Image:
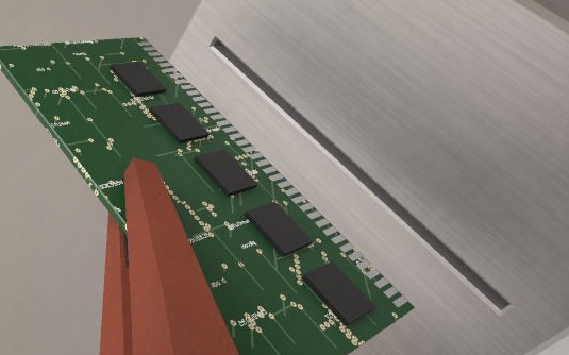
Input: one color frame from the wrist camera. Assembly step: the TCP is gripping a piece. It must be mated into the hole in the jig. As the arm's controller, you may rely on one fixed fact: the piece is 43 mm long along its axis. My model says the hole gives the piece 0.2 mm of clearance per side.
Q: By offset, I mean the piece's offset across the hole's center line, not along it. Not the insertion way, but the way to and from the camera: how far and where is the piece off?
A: 7 mm too far from the camera
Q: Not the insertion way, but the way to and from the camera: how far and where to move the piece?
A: 7 mm closer to the camera
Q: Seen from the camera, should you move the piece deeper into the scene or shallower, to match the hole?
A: Shallower
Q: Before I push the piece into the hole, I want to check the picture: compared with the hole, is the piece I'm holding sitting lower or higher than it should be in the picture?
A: higher
